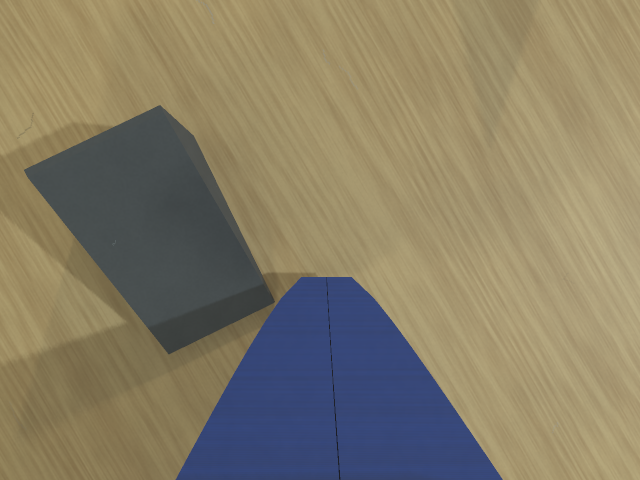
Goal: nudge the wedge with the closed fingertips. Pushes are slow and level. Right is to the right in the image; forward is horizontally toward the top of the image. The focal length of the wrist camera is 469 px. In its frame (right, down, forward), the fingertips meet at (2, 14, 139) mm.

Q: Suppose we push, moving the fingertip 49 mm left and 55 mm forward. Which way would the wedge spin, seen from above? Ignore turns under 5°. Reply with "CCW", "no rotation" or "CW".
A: CCW

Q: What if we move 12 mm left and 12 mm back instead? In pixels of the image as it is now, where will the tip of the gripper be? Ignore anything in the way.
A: (285, 326)

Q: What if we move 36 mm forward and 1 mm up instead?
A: (325, 163)

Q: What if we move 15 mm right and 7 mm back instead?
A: (375, 310)
